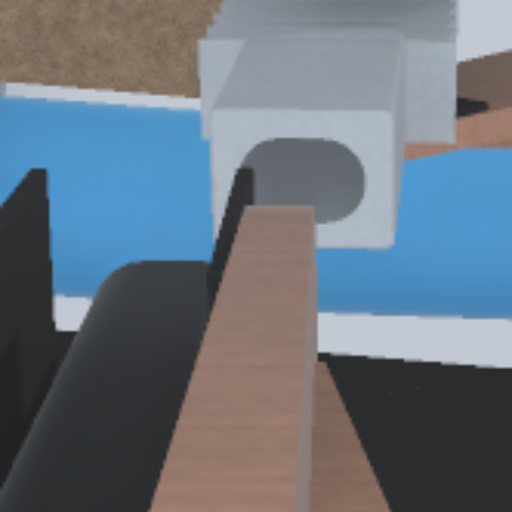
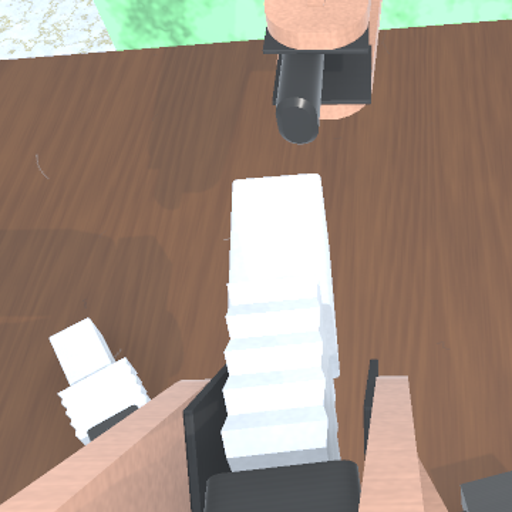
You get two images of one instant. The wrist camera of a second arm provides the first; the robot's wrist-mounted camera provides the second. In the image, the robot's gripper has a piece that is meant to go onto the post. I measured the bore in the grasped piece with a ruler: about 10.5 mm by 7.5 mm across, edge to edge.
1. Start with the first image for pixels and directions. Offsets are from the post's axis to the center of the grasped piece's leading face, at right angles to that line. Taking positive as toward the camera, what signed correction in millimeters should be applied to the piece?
-2.5 mm
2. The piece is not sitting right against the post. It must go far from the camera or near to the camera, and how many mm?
Far from the camera, by 2.5 mm.
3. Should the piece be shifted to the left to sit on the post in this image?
Yes
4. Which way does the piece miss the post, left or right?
right
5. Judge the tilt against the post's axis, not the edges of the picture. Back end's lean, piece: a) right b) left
a
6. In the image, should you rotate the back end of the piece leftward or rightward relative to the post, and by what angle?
Leftward, 3°
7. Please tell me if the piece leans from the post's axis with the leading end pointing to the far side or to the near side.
far side
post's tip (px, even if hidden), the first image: (175, 309)
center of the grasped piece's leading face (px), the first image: (302, 181)
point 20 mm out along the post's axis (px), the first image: (203, 222)
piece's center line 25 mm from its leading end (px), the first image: (327, 90)
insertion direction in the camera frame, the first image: [-0.01, 0.24, -0.97]
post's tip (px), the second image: (296, 125)
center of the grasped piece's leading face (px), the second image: (283, 216)
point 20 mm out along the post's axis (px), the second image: (288, 206)
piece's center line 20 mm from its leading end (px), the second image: (286, 320)
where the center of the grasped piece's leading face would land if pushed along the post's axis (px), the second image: (296, 90)
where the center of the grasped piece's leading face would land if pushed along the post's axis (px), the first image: (288, 296)
